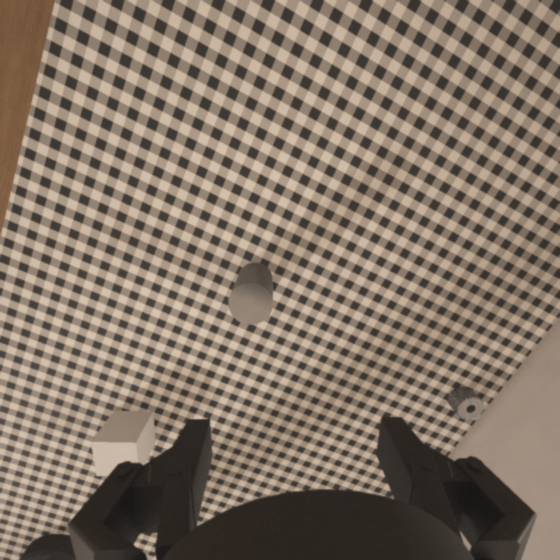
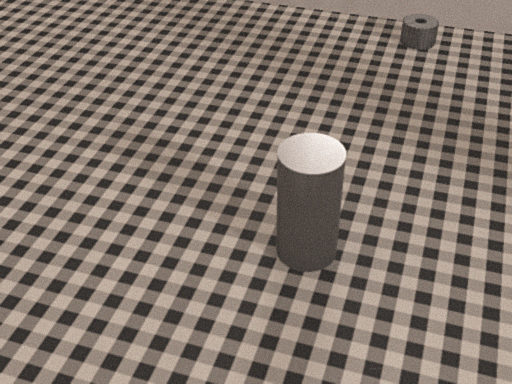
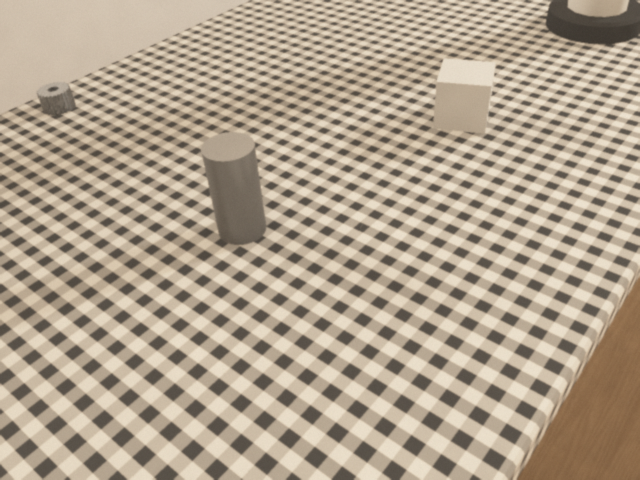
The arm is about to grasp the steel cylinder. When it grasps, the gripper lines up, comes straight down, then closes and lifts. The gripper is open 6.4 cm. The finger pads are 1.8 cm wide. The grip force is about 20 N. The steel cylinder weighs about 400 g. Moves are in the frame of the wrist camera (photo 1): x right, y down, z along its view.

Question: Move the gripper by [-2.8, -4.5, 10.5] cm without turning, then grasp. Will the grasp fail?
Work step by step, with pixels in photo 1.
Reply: Open fingertips: [207, 299] and [294, 300]
Their height above the table: 5.5 cm
Way in: clear.
The fingers overlap it by 0.9 cm from their tips.
Width at the pads: 3.1 cm
Once gripped, the pads press on it head-on.
Weight: about 400 g
Center of mass: [253, 290], 0.0 cm horizontally from the middle of where it's gripped
The pads can hold that.
Answer: No

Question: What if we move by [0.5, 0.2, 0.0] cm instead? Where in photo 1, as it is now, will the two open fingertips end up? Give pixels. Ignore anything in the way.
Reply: [224, 443] and [390, 441]

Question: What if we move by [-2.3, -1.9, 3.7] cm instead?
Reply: [183, 362] and [309, 361]

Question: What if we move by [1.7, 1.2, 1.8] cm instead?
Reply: [259, 443] and [402, 441]

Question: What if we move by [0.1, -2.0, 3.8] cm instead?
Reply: [230, 357] and [354, 357]

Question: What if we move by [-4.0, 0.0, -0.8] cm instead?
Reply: [94, 450] and [275, 448]

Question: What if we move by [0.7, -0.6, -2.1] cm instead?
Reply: [216, 455] and [421, 452]

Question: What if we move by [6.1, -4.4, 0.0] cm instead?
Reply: [372, 323] and [536, 323]

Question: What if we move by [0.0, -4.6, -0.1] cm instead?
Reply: [210, 316] and [379, 317]
